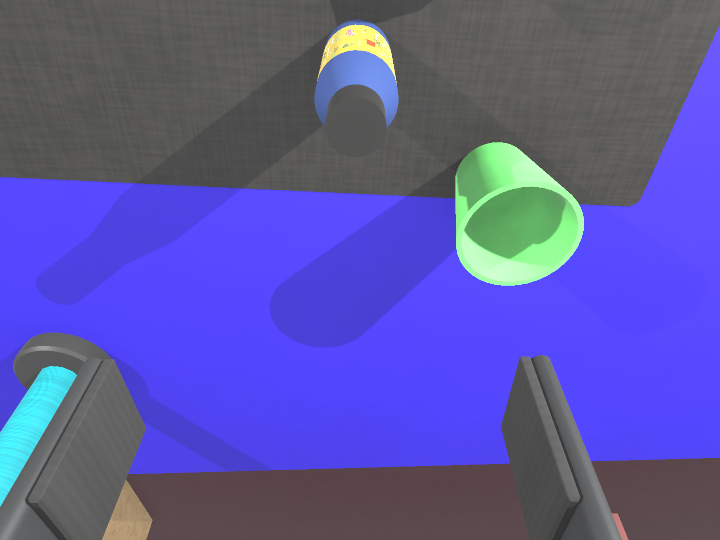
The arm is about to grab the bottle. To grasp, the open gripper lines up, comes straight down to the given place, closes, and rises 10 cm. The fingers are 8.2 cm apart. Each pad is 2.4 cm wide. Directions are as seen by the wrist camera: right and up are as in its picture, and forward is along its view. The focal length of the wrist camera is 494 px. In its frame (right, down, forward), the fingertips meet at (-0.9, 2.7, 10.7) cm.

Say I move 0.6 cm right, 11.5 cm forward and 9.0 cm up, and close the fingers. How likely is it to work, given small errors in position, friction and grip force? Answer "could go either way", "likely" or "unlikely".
could go either way

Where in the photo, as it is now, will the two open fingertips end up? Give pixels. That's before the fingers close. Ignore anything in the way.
(262, 130) and (444, 128)

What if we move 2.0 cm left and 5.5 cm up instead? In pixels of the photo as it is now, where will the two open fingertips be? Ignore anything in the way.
(41, 141) and (417, 137)

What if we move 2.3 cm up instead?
(132, 290) and (509, 288)

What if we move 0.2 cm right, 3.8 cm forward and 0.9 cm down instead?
(198, 393) and (477, 391)

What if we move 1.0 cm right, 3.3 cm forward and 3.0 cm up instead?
(220, 261) and (508, 259)

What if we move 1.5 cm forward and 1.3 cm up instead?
(160, 327) and (490, 325)

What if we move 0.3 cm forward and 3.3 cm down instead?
(138, 536) and (504, 535)
